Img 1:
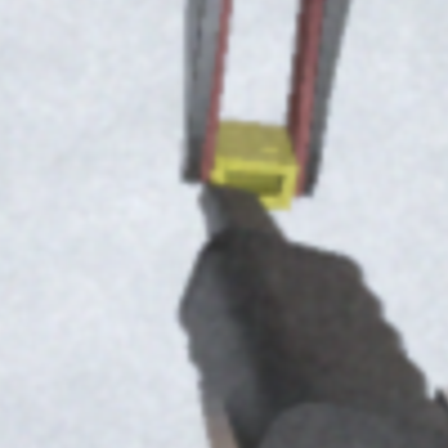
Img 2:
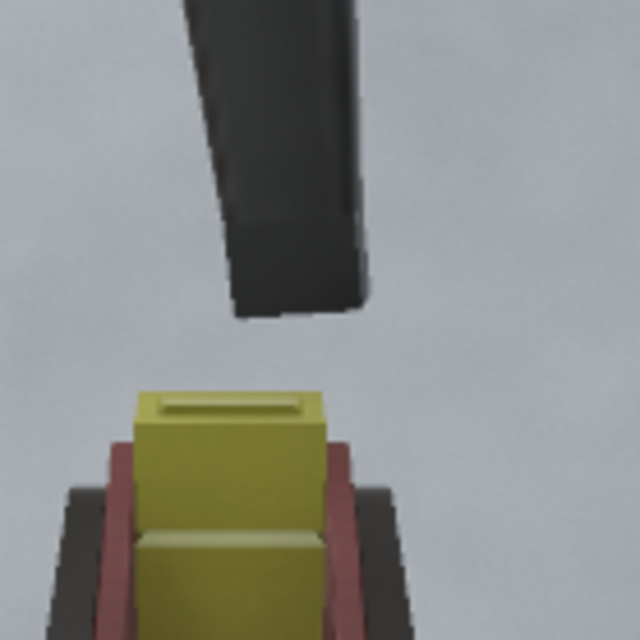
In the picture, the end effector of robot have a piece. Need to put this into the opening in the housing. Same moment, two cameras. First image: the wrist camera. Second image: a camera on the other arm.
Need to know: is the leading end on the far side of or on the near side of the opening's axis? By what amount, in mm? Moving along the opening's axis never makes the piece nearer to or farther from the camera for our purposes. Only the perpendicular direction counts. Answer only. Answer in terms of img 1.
1.5 mm to the near side
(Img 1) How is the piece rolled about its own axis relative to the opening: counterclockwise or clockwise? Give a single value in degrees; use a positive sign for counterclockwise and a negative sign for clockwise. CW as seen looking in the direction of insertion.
-12
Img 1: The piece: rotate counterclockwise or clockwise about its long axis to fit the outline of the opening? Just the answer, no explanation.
counterclockwise
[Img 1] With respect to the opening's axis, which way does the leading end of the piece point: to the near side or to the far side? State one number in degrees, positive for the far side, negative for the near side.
-4
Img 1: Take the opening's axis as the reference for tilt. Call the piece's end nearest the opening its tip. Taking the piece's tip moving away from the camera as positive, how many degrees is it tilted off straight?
-4°
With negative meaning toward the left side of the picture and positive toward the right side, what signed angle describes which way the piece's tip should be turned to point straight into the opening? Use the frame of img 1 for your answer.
+6°
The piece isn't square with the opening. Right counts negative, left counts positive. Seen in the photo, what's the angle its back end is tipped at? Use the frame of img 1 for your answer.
-6°
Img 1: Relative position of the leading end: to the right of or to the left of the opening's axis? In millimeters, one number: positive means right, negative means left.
-4.5
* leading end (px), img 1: (226, 195)
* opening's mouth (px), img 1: (254, 184)
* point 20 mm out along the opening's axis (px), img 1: (264, 230)
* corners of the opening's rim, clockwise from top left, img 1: (228, 170), (284, 176), (280, 199), (224, 193)
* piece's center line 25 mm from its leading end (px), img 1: (256, 264)
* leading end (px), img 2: (302, 309)
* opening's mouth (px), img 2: (230, 407)
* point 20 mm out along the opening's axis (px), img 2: (230, 98)
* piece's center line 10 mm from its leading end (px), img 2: (286, 153)
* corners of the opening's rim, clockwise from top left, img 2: (164, 399), (295, 399), (297, 415), (163, 415)
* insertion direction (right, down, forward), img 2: [0.00, 0.93, 0.37]
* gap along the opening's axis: 6.6 mm
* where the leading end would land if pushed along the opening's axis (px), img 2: (301, 407)
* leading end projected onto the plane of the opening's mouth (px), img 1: (224, 181)
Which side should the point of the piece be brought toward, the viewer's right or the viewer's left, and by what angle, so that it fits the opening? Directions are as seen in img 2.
The viewer's left, 7°
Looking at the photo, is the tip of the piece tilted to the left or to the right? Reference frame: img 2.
To the right.
